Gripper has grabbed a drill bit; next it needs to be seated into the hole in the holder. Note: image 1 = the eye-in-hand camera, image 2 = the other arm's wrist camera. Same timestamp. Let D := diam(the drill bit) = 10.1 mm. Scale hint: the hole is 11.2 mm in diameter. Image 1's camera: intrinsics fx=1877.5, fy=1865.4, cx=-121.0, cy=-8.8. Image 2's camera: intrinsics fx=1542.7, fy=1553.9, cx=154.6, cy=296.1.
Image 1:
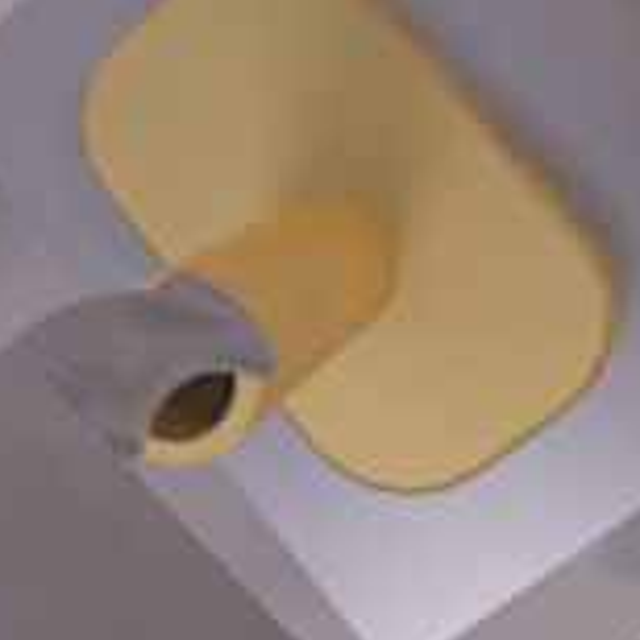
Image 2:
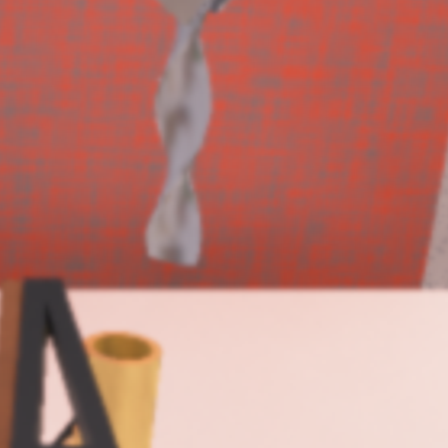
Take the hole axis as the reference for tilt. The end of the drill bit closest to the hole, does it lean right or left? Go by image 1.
It leans right.
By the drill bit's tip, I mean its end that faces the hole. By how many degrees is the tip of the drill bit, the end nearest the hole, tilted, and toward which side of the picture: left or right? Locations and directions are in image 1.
2° to the right
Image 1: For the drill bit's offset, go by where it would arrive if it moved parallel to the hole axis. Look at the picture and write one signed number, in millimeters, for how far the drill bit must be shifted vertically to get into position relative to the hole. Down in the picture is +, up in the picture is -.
+7.6 mm
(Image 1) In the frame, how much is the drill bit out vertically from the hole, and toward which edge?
7.6 mm, toward the top edge
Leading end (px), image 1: x=219, y=324
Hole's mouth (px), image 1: x=168, y=373
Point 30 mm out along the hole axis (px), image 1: x=25, y=470
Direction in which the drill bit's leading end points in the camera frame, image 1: [0.49, 0.00, 0.87]
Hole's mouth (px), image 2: x=122, y=347
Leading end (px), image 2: x=172, y=258
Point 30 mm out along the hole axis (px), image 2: x=139, y=192
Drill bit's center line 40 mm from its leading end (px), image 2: x=187, y=44
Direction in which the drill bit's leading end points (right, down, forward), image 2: [-0.06, 0.93, 0.36]
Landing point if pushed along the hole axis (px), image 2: x=163, y=332
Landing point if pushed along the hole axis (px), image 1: x=274, y=288
